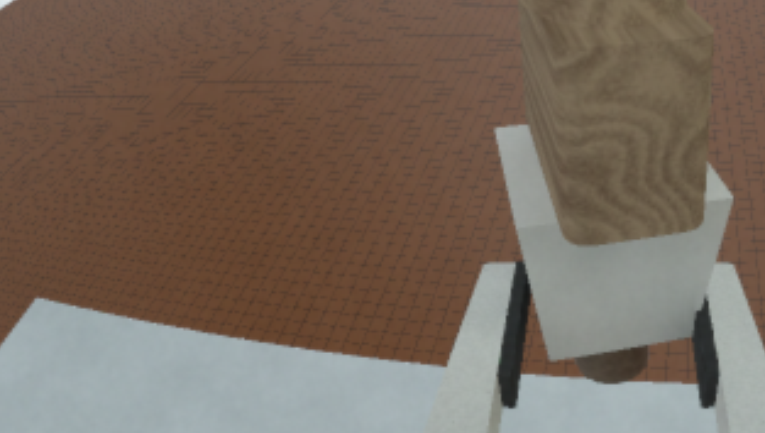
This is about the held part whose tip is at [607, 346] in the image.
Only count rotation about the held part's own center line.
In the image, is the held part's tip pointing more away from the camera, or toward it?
away

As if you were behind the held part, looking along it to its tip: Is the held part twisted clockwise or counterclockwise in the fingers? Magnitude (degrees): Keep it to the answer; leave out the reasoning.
13° counterclockwise
